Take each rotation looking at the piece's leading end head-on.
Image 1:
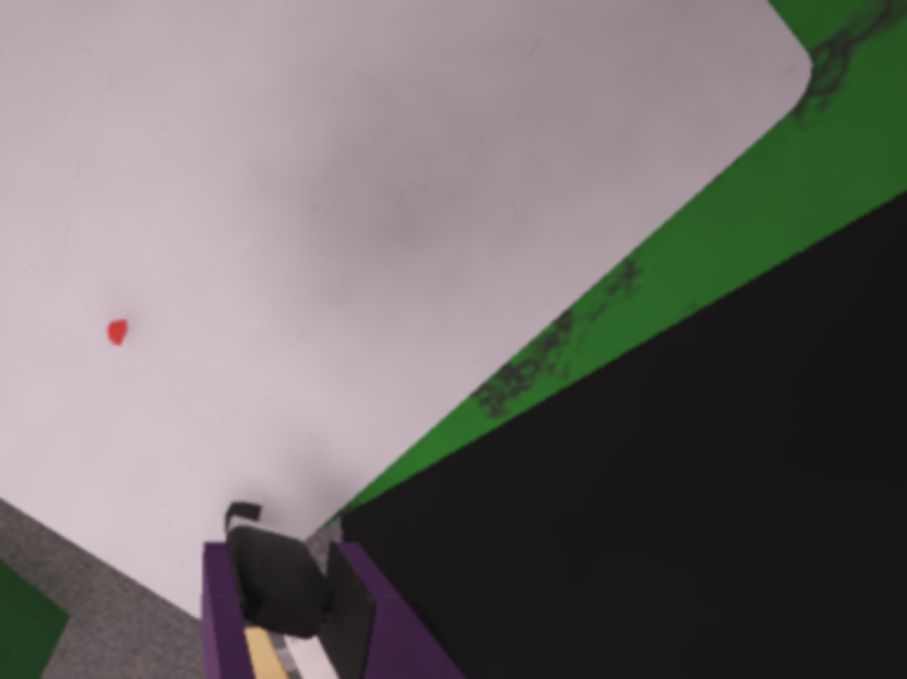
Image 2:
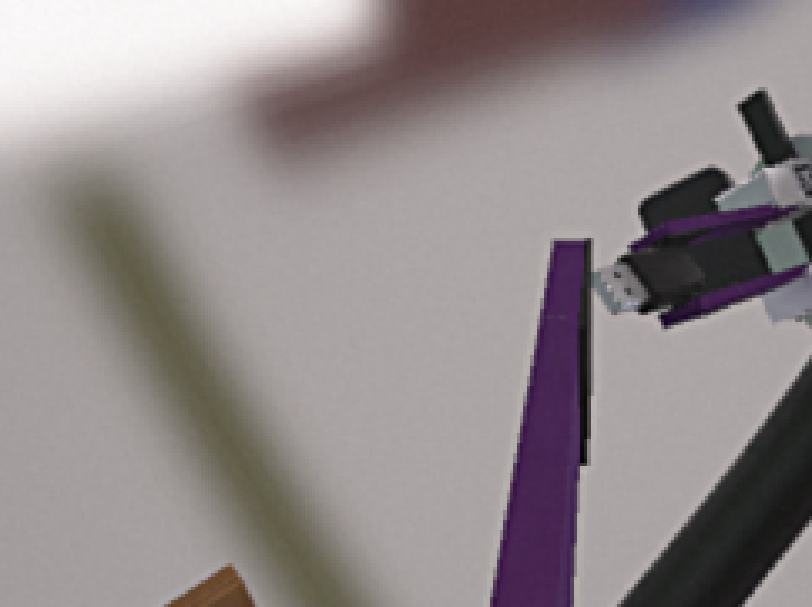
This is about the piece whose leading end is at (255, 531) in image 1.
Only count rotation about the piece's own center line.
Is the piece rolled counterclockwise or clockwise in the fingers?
Counterclockwise
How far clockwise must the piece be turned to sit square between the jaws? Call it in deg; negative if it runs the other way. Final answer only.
16
